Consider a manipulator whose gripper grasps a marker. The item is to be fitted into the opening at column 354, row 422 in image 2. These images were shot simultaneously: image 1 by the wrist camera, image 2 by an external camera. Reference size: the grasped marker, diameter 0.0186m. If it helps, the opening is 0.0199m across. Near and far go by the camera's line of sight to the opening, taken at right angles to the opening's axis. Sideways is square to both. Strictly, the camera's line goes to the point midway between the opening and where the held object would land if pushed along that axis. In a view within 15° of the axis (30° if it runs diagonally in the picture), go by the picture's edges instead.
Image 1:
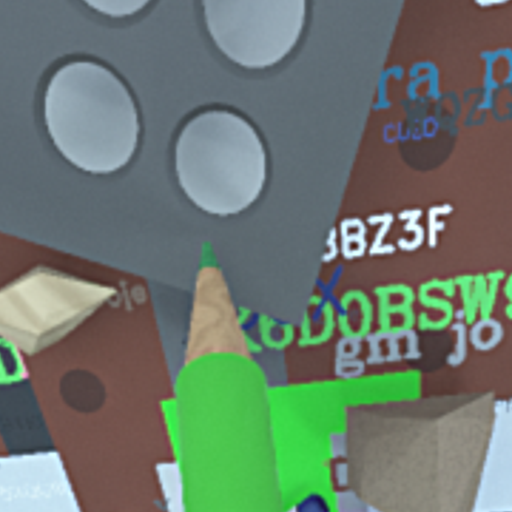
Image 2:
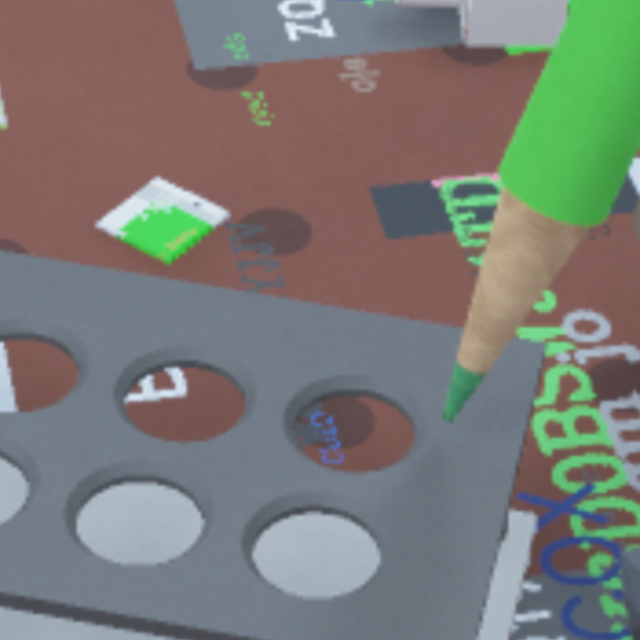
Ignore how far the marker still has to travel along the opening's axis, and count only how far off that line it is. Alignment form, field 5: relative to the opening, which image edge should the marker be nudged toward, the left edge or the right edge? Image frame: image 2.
Left edge
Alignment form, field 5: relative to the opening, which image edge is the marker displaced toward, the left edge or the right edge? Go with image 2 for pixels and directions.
Right edge
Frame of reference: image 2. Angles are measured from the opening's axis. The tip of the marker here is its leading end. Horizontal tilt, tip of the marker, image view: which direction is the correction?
Right
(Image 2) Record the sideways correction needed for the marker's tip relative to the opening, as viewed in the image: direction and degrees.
Right, 18°
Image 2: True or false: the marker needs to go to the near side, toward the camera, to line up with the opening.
False
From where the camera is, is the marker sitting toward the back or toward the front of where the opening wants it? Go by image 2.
front
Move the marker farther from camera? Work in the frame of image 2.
Yes
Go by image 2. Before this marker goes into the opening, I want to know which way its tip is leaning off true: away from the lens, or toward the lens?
Toward the lens
